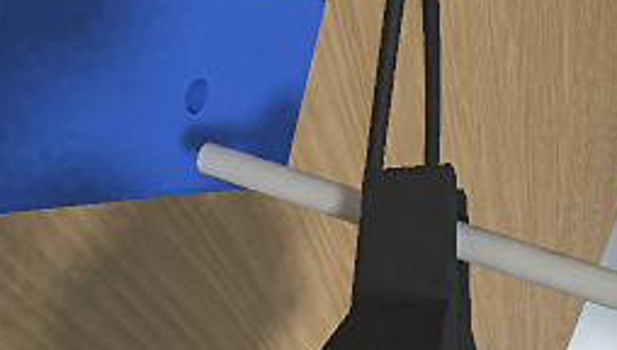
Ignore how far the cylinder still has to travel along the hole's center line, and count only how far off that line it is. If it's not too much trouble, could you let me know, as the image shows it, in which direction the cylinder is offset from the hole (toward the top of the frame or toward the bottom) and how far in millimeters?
Toward the bottom of the frame, 9 mm
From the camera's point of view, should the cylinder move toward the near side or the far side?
Toward the far side.
